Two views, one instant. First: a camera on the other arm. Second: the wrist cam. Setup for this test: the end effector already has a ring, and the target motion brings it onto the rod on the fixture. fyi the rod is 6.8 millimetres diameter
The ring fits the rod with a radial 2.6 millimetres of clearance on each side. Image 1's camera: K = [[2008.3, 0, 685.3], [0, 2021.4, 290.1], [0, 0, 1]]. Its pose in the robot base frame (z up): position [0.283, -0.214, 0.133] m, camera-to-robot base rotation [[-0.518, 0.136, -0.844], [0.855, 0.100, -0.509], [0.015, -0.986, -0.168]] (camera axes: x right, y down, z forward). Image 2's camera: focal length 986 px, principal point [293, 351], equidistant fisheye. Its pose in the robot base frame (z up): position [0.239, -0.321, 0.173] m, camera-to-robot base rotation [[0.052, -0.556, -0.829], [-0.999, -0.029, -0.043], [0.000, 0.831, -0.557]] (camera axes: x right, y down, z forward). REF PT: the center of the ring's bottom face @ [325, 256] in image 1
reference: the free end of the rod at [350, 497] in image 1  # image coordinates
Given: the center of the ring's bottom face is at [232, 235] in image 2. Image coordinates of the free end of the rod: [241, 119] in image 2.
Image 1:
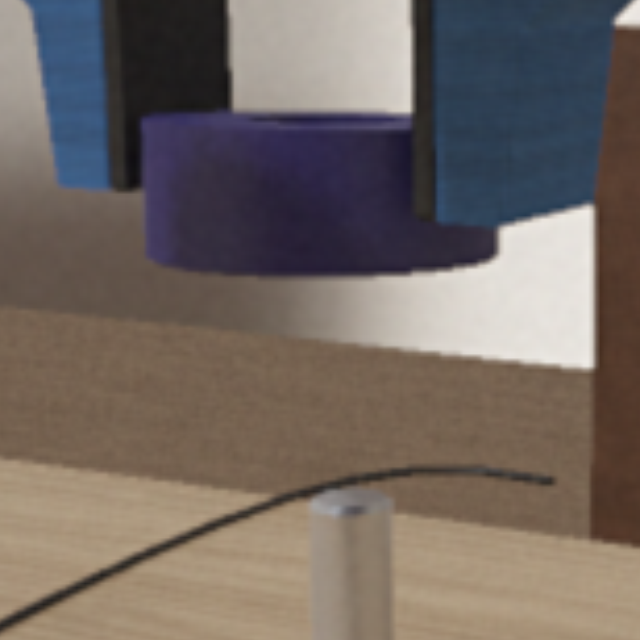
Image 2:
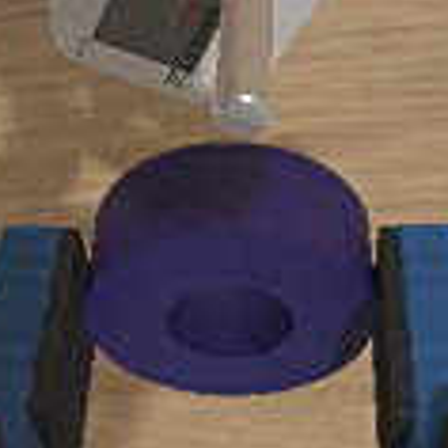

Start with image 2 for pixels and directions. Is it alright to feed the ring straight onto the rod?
No. Shift the ring 3 mm away from the camera. Then push it straight on.
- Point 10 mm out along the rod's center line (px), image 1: [349, 376]
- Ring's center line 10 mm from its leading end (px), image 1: [324, 127]
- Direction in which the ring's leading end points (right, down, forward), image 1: [-0.02, 0.99, 0.13]
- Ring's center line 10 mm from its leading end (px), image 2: [230, 318]
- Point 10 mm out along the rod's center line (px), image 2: [238, 181]
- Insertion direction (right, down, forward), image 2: [0.00, -0.83, 0.56]
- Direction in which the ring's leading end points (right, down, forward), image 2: [-0.02, -0.85, 0.53]
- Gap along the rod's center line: 20 mm
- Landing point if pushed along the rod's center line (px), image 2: [239, 100]
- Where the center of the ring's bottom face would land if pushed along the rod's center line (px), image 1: [329, 506]
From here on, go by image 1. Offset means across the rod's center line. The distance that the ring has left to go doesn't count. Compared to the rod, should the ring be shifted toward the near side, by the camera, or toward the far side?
Toward the far side, 2 mm.
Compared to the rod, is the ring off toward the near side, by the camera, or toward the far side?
Toward the near side, 2 mm.
